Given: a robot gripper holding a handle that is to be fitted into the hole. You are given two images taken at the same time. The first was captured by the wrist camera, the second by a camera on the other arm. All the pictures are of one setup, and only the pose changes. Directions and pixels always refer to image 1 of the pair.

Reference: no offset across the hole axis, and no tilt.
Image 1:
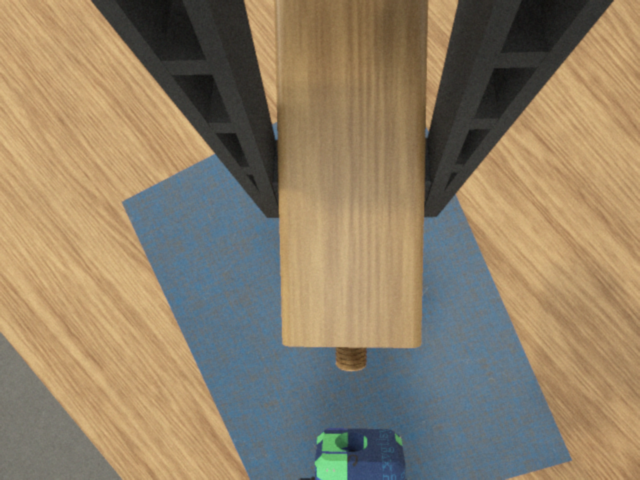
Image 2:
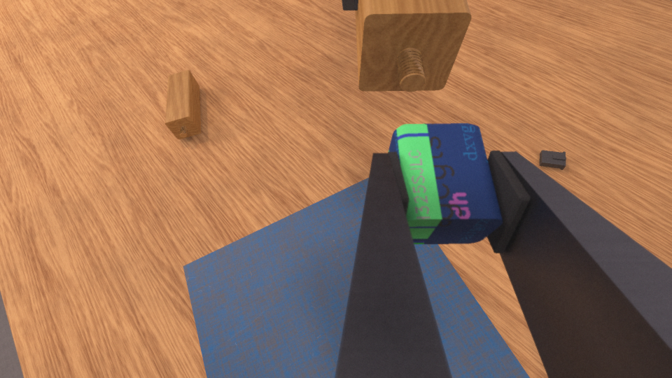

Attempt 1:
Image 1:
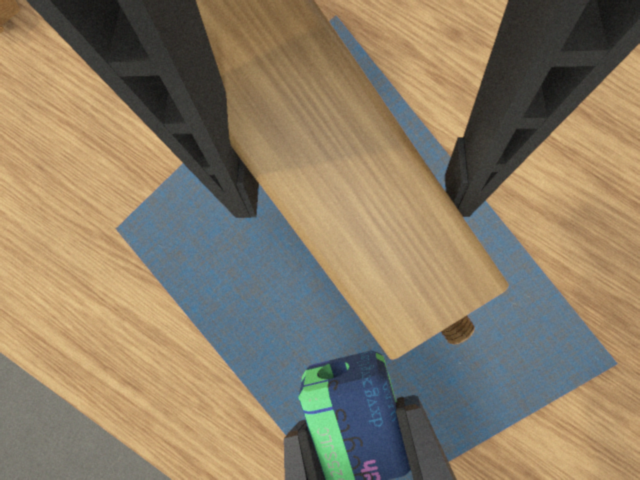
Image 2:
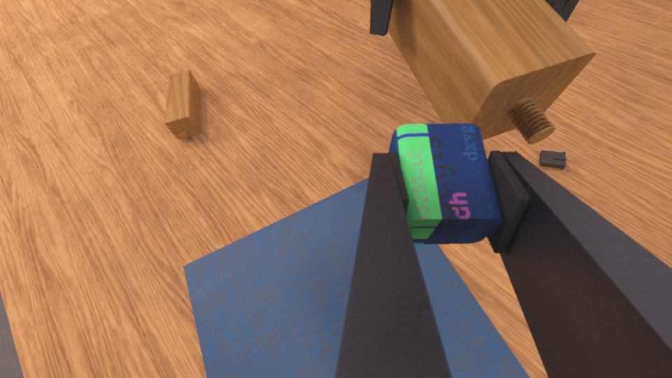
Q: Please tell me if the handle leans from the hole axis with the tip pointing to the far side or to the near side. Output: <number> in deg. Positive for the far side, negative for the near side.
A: 1
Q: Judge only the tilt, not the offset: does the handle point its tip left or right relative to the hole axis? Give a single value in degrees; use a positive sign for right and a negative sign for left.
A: 20
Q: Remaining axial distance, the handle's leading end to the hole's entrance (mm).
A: 1 mm

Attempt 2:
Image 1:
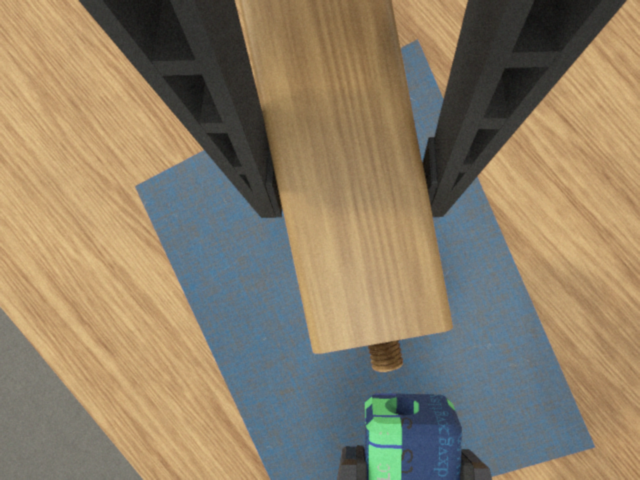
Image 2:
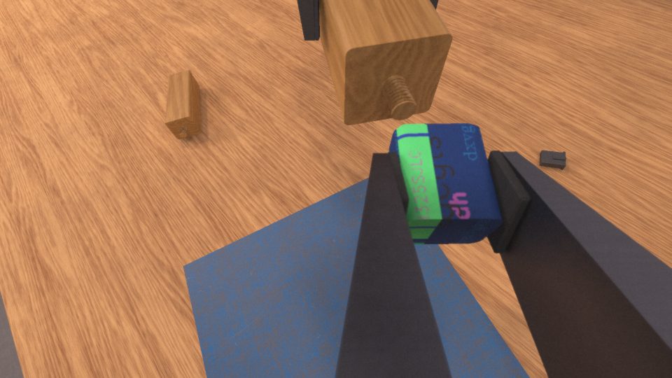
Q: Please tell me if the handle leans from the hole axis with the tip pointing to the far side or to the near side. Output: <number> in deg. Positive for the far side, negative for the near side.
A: -3
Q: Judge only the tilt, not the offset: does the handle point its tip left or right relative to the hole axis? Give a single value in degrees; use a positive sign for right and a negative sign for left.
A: 12
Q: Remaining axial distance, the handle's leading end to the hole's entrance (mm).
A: 11 mm

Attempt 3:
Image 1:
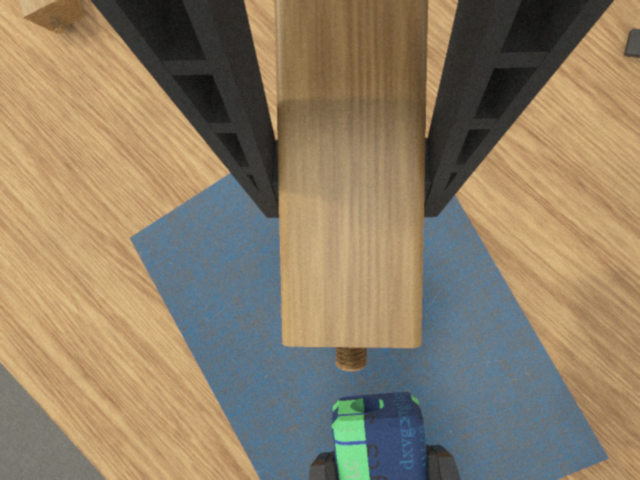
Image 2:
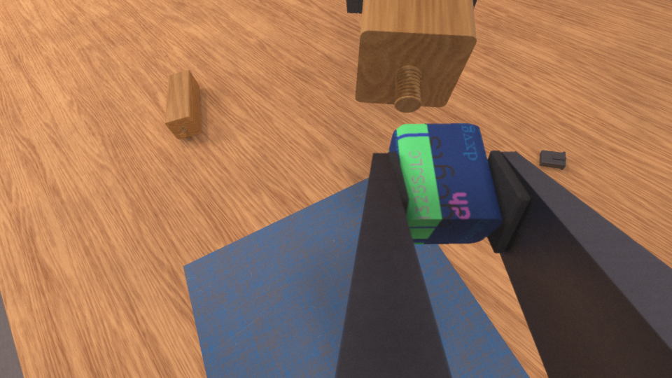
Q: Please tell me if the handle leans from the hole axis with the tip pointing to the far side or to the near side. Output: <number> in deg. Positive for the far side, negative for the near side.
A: 5
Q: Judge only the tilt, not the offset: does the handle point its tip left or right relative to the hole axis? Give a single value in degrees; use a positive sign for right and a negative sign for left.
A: -5
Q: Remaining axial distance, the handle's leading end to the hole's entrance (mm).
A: 12 mm
